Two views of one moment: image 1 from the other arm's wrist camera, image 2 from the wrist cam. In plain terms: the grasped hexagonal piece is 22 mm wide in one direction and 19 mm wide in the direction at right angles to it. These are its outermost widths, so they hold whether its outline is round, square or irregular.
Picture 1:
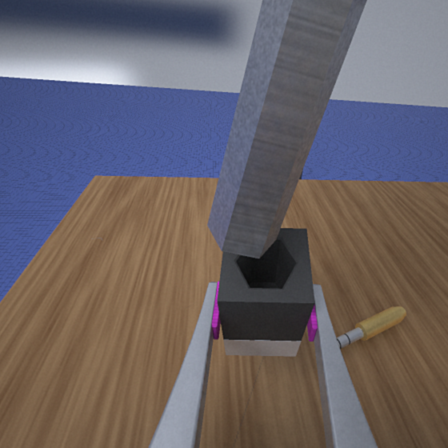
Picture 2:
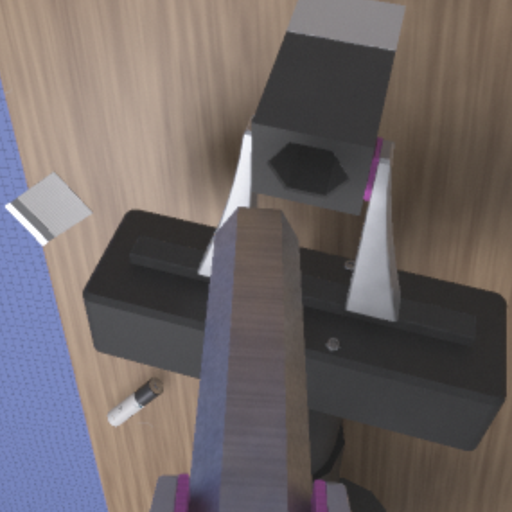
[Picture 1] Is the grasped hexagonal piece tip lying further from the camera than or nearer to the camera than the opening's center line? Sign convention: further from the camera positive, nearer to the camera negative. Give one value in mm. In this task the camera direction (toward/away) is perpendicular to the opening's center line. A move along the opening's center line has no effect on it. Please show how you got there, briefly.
Picture 1: tip at [241, 234], opening at [266, 261]
Picture 2: tip at [256, 234], opening at [308, 171]
Let g be the gap along the axis, d the offset away from picture 1's camera, and s the offset to the right in picture 1
s ≈ -8.6 mm
In picture 1 it looks 7.2 mm out along the axis: 0.48 g + 0.88 d + 0.07 s = 7.2
In picture 2 it looks 19.6 mm out along the axis: 0.77 g - 0.63 d - 0.07 s = 19.6
Solving: g = 22.1 mm, d = -3.2 mm
Answer: -3.2

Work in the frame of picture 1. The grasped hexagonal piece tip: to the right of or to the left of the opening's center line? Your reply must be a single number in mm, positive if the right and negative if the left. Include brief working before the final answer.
Tip at [241, 234], opening at [266, 261]
Gap along the axis ≈ 22.0 mm
Pushed straight in, it lands at [242, 268]
Its miss has a component of 23.7 px to the left
Scale that way ≈ 2.75 px/mm
Offset = 23.7 / 2.75 = 8.6 mm
Answer: -8.6

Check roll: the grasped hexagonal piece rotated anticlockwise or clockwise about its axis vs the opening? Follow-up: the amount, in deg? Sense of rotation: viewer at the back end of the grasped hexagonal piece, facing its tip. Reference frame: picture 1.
Clockwise, 1°

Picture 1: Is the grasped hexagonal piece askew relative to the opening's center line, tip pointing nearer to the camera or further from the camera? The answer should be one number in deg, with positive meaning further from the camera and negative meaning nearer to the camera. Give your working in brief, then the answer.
If it were straight, the grasped hexagonal piece would be seen about 33° from end-on
It's seen about 50° from end-on
Its back end leans 50 - 33 = 17° further from the camera, so its tip points nearer to the camera
Answer: -17
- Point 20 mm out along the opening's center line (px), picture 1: [268, 230]
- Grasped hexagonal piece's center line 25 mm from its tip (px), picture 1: [262, 166]
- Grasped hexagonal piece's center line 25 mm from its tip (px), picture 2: [255, 303]
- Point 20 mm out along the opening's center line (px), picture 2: [291, 228]
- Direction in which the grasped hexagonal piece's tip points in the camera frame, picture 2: [0.02, -0.58, 0.82]
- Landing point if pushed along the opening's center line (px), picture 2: [277, 172]

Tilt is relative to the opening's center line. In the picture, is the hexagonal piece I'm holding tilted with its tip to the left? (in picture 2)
Yes

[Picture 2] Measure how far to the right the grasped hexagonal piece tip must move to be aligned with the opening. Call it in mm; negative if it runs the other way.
+8.1

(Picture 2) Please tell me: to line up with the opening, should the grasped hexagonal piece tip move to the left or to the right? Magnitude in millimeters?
Right, 8.1 mm
